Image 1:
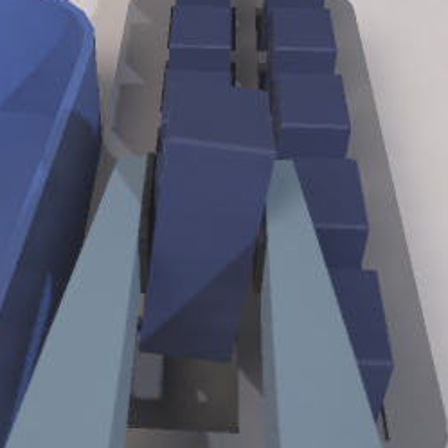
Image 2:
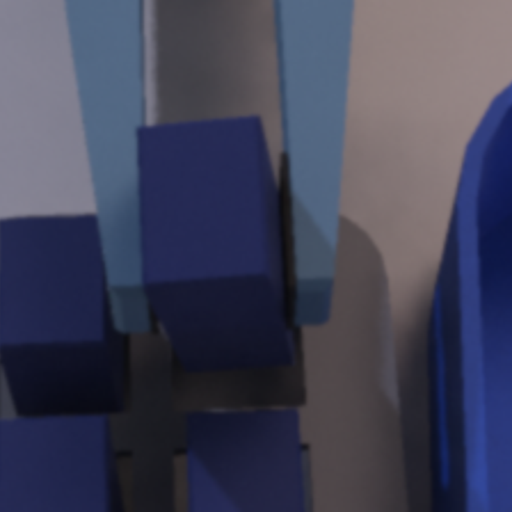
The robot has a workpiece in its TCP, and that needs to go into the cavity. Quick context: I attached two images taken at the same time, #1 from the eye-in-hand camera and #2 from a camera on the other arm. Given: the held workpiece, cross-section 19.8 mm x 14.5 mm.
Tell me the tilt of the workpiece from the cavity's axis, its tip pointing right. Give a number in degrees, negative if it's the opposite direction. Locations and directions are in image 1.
-6.7
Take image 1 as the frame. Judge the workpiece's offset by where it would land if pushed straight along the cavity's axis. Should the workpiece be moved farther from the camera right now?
No
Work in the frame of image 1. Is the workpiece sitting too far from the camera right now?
Yes
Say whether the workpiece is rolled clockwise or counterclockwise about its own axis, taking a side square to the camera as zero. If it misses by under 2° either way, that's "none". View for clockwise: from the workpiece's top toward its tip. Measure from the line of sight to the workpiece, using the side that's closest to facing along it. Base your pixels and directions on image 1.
counterclockwise
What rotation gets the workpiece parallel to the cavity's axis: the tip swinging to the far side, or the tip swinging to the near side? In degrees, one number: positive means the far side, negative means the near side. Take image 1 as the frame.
9.8
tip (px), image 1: (185, 319)
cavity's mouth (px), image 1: (184, 370)
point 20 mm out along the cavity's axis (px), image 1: (186, 295)
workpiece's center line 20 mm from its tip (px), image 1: (202, 219)
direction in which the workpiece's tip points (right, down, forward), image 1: [-0.11, 0.83, 0.55]
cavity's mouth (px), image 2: (236, 331)
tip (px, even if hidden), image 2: (237, 299)
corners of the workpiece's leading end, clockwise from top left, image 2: (185, 238), (282, 230), (290, 362), (191, 370)
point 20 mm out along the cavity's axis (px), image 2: (235, 263)
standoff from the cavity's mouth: 12.4 mm
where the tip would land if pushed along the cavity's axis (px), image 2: (237, 340)
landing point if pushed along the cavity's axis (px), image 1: (184, 364)
